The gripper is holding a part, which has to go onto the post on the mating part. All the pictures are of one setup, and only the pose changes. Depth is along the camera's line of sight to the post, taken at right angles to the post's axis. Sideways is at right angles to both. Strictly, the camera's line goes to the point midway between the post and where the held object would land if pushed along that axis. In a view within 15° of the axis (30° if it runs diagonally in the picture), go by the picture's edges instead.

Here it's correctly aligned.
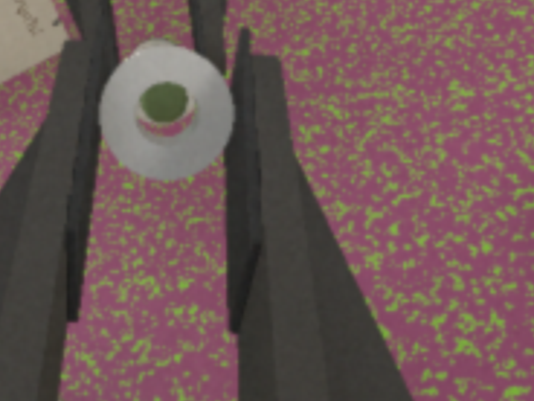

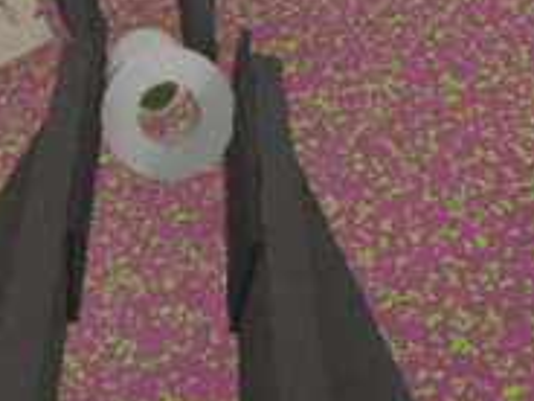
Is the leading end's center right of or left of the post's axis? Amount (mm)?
1.3 mm right
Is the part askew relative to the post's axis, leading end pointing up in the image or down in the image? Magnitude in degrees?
0°
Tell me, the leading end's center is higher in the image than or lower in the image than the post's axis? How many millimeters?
2.8 mm lower
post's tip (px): (153, 85)

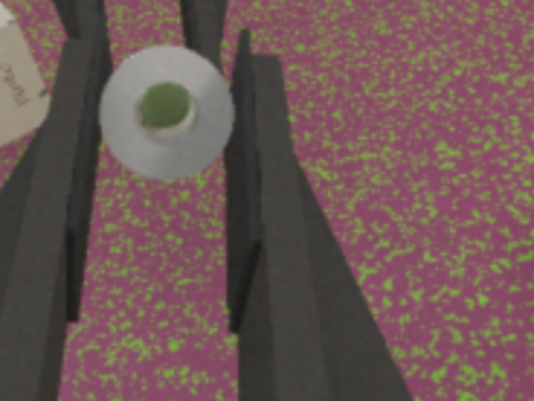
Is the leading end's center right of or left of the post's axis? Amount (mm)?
0.7 mm left
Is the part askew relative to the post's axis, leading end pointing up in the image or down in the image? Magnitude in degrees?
8° up
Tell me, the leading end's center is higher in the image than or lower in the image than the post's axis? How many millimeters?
1.0 mm lower
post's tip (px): (166, 102)

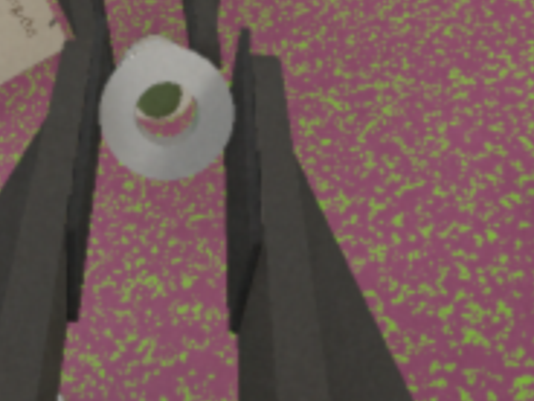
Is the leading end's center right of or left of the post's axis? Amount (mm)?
1.0 mm right
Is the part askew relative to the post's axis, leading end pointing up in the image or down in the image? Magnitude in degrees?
0°
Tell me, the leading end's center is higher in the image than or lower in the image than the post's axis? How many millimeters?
1.0 mm lower
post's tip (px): (157, 94)

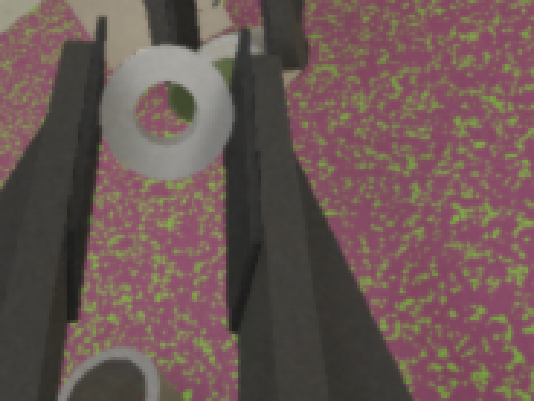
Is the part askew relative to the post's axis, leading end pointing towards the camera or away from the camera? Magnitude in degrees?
15° away
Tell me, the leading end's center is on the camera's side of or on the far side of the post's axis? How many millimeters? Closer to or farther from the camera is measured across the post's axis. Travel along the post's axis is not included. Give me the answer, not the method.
2.4 mm to the far side
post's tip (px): (190, 97)

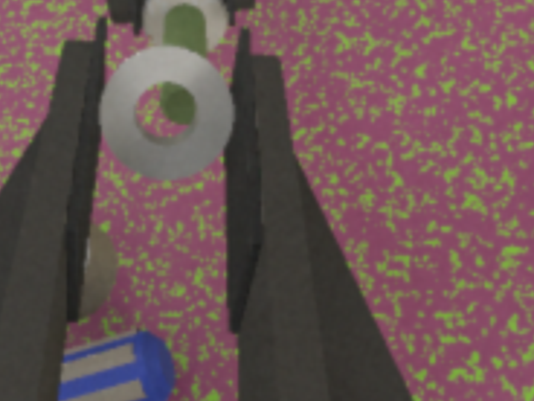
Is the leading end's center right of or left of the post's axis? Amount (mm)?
2.7 mm left
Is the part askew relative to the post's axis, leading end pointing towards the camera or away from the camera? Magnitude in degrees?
24° away
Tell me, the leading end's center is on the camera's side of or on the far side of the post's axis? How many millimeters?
2.1 mm to the camera's side
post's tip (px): (185, 106)

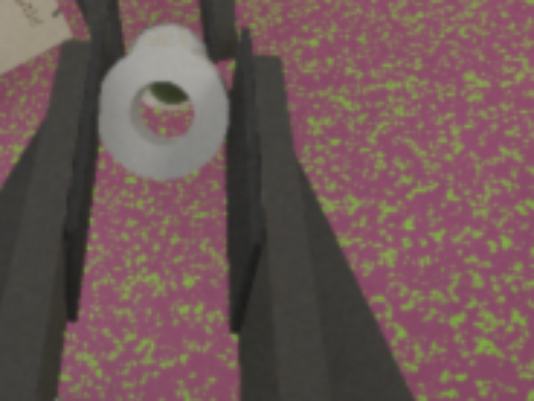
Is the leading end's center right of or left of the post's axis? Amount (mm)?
0.5 mm left
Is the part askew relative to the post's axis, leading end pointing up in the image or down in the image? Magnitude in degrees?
1° down
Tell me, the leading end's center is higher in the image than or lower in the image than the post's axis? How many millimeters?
3.7 mm lower
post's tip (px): (173, 79)

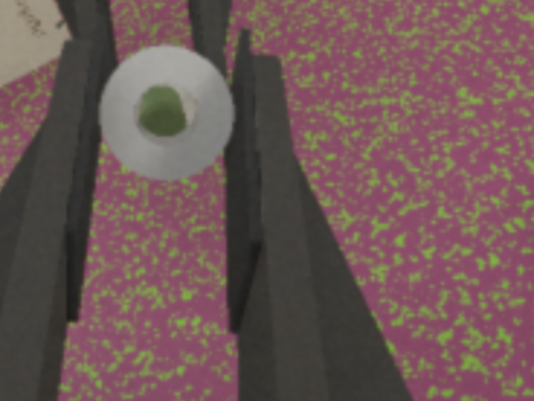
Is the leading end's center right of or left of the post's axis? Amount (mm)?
0.3 mm right
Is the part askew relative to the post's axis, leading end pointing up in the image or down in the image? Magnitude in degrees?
1° down
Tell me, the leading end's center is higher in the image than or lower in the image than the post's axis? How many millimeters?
3.7 mm higher
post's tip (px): (162, 127)
